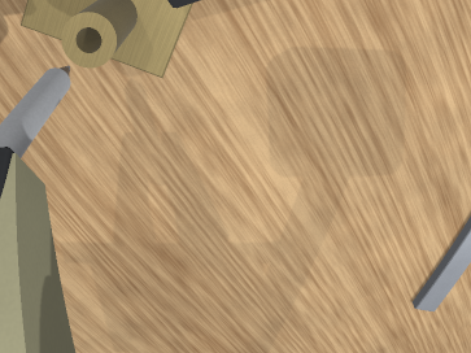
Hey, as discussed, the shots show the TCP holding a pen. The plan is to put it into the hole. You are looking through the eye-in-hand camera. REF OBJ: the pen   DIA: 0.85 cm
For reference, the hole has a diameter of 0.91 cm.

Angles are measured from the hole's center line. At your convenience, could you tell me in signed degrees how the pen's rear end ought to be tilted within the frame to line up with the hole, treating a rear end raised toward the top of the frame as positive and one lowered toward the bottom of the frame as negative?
+4.2°
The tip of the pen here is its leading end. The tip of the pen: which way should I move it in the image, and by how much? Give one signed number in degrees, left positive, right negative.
1.7°
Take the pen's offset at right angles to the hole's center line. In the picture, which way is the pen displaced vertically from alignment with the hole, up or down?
Down
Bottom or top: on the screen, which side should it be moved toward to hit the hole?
top
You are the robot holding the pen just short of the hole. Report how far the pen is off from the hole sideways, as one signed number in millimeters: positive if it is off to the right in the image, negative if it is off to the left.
-3 mm
